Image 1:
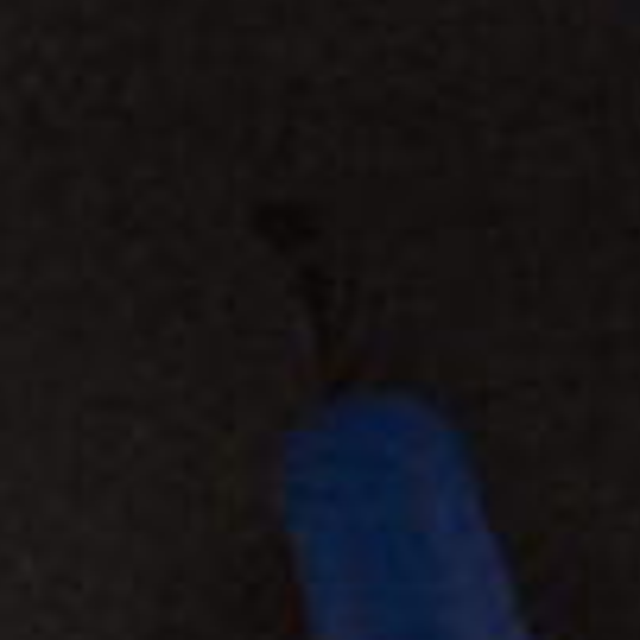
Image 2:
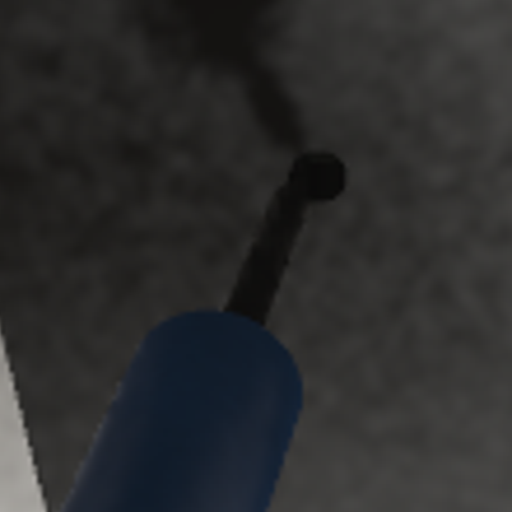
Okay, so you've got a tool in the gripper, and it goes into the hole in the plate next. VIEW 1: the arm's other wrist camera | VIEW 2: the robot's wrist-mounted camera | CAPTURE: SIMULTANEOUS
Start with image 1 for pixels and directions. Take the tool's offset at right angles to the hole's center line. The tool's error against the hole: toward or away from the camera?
Away
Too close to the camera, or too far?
Too far.
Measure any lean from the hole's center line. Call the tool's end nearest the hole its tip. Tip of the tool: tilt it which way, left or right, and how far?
7° to the right
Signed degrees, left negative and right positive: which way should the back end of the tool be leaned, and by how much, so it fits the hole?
-7°
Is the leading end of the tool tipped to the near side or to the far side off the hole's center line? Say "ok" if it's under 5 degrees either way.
ok
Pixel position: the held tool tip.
(303, 248)
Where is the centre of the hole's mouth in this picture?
(284, 218)
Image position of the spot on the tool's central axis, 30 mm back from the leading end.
(409, 609)
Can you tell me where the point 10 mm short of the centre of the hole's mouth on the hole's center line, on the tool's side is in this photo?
(284, 327)
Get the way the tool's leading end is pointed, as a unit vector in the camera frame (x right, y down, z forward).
[-0.13, -0.25, 0.96]
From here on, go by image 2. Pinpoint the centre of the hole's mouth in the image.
(318, 176)
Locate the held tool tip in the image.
(300, 176)
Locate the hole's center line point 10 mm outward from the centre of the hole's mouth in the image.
(309, 270)
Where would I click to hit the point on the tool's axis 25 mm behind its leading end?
(191, 449)
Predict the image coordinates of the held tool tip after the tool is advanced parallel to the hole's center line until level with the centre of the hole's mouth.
(302, 164)
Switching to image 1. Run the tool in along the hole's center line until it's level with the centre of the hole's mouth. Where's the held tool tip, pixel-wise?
(303, 233)
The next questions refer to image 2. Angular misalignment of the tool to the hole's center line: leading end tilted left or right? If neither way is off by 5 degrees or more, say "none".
Right
